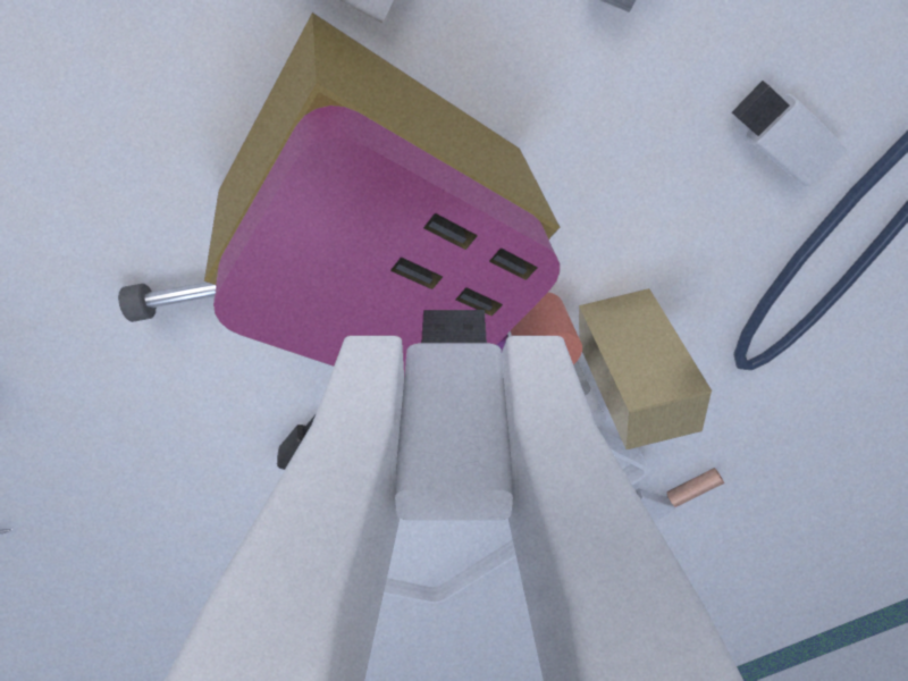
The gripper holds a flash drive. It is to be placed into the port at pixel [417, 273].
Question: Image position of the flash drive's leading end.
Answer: (454, 318)
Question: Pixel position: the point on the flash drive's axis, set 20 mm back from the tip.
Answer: (454, 388)
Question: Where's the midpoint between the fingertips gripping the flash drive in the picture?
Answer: (454, 387)
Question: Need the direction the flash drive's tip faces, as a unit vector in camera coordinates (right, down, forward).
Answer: [0.00, -0.63, 0.78]
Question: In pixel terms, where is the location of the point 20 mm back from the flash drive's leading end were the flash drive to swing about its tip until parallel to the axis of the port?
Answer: (474, 395)
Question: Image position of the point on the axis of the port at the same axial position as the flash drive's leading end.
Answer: (433, 349)
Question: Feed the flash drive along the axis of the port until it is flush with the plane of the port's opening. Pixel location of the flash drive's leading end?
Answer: (434, 243)
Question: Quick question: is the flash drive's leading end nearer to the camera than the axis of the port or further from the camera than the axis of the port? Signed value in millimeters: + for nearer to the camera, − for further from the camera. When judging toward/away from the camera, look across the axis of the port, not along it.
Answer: 7.5
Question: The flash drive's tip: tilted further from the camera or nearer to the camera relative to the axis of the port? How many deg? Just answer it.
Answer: 8.1° further
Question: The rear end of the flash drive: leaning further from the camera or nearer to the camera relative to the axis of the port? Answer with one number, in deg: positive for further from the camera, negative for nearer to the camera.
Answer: -8.1
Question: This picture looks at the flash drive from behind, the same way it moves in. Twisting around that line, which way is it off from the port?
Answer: Counterclockwise.
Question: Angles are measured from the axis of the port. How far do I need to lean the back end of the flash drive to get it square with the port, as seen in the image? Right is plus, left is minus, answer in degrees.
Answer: 9.0°
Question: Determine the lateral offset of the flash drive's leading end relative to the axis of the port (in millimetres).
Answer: 9.3
